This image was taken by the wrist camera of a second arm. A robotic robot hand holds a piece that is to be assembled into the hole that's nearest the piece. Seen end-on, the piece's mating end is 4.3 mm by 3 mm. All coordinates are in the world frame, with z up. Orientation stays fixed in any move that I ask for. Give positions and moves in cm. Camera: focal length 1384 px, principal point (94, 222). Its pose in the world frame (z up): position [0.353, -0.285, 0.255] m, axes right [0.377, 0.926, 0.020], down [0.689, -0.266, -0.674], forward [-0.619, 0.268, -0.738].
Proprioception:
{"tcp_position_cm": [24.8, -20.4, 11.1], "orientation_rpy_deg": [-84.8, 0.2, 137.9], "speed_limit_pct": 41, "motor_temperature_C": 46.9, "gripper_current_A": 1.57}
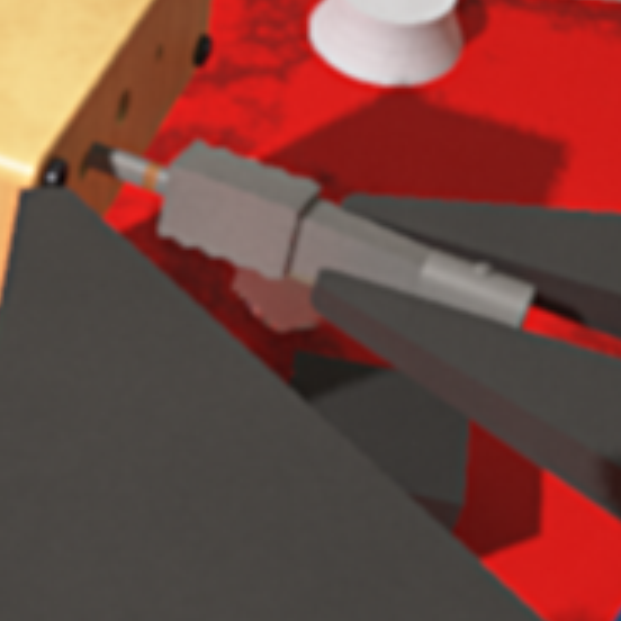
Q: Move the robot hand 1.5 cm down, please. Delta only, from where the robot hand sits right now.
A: [0.0, 0.0, -1.5]
